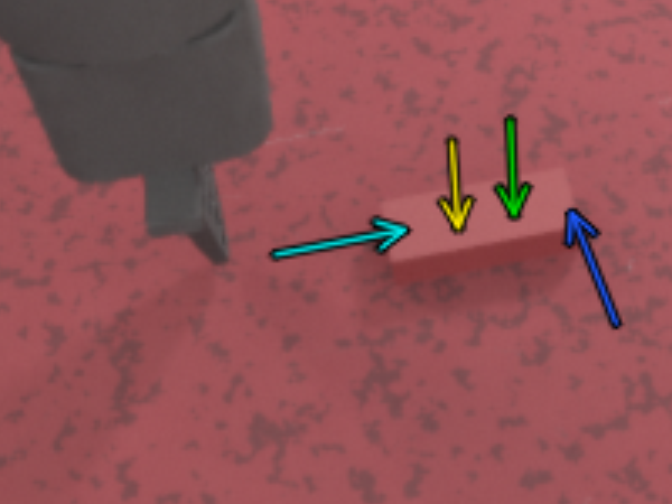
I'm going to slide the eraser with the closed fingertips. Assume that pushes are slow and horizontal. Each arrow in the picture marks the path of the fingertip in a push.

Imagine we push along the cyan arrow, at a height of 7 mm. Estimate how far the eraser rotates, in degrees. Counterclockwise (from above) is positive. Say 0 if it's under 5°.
0
